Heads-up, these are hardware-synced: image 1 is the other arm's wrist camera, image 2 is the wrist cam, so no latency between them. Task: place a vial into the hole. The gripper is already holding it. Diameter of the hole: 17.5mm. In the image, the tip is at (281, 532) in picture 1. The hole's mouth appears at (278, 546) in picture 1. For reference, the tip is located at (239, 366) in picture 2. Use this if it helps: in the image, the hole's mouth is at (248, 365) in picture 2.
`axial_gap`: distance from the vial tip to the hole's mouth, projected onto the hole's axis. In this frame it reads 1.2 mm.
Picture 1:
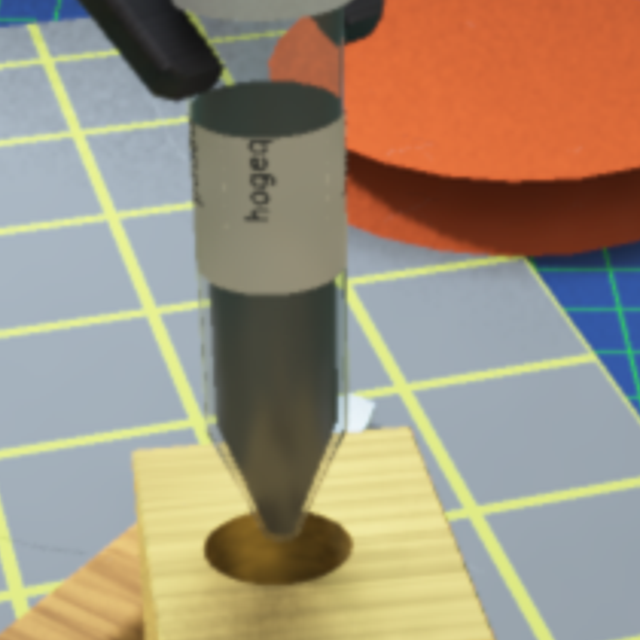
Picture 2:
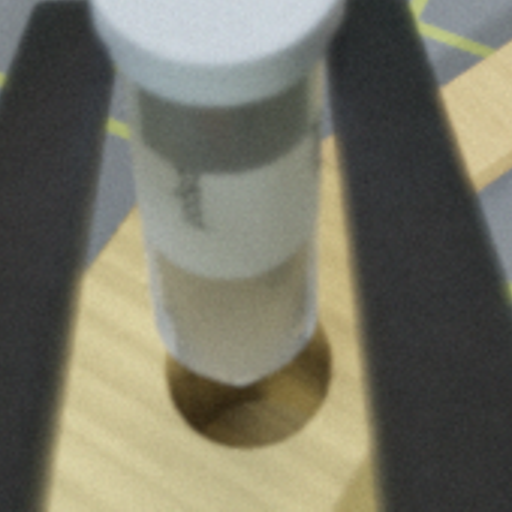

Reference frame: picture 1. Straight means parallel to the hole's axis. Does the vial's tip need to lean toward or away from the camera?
It needs to lean toward the camera.
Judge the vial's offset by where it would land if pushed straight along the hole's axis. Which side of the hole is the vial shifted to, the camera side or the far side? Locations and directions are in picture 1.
The far side, 1 mm.
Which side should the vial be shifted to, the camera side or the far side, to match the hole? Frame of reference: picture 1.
The camera side, 1 mm.
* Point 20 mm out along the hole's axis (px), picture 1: (272, 393)
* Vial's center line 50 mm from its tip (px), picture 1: (267, 133)
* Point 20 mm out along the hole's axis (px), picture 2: (238, 281)
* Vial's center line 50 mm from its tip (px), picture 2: (224, 105)
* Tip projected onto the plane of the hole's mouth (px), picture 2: (239, 370)
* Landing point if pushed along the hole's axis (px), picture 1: (281, 541)
